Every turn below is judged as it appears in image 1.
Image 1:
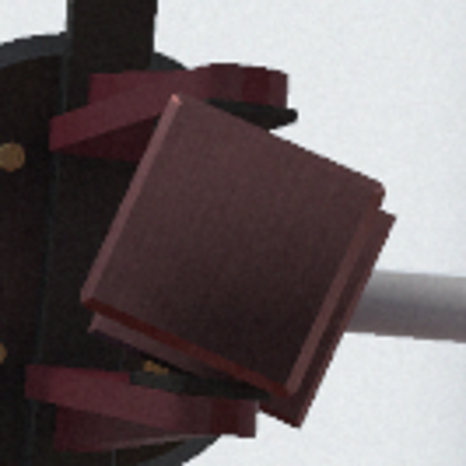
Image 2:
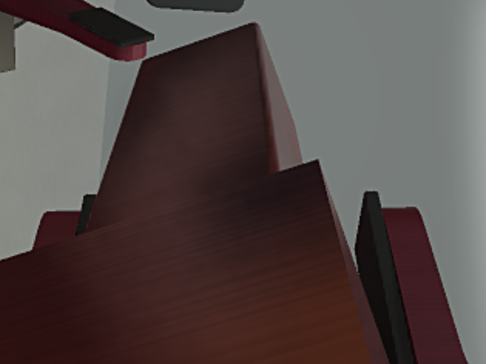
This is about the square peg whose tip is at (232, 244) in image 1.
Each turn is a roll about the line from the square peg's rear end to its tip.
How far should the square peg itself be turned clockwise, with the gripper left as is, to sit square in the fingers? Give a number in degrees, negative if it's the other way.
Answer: -19
